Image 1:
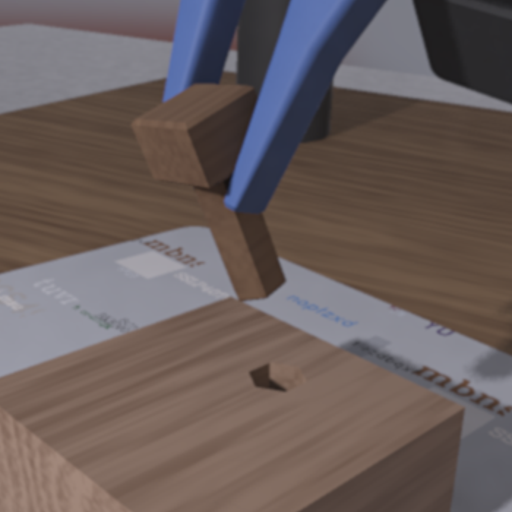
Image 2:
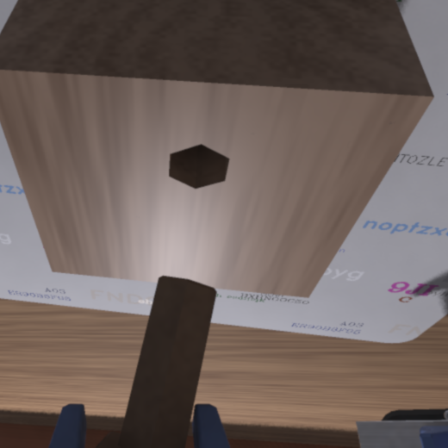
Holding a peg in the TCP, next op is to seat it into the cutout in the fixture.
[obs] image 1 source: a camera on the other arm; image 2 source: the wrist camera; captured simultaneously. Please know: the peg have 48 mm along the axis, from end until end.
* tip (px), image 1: (260, 287)
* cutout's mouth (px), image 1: (277, 376)
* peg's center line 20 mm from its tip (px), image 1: (233, 216)
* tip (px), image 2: (187, 283)
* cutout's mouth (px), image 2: (198, 167)
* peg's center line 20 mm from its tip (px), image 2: (166, 380)
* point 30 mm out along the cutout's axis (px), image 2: (191, 280)
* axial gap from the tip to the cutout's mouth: 27 mm
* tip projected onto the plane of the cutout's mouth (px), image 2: (194, 186)
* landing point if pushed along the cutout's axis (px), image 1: (257, 385)
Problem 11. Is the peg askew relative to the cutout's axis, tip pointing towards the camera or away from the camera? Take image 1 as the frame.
away
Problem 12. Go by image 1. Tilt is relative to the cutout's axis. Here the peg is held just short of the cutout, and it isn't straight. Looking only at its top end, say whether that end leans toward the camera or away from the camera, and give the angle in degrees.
Toward the camera, 8°
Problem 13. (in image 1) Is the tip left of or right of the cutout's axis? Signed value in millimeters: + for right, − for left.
-5
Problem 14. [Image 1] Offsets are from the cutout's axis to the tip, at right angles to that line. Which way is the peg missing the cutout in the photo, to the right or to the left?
It's missing it to the left.
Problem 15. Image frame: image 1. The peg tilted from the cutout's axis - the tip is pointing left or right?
right
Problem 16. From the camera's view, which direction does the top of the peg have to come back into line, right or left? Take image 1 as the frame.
Right
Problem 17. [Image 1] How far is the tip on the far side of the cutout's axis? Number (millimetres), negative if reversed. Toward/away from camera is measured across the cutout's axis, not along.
-5
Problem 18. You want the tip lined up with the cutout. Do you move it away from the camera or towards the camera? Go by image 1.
away
